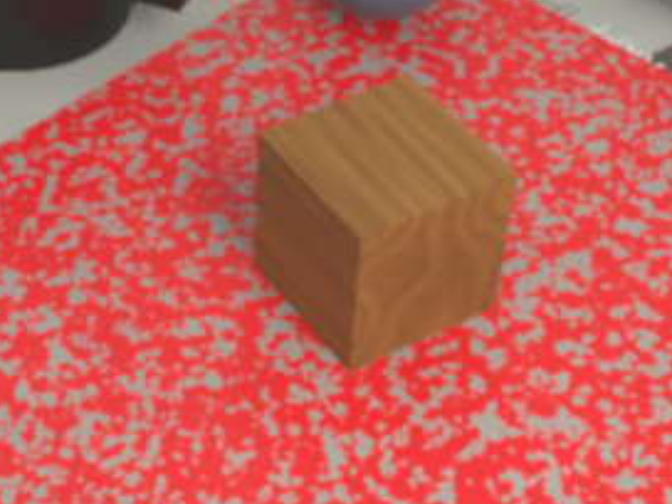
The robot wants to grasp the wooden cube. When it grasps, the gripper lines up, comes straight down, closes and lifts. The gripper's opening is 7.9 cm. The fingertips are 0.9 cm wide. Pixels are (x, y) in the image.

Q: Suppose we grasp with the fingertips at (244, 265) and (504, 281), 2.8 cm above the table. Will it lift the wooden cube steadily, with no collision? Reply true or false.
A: false
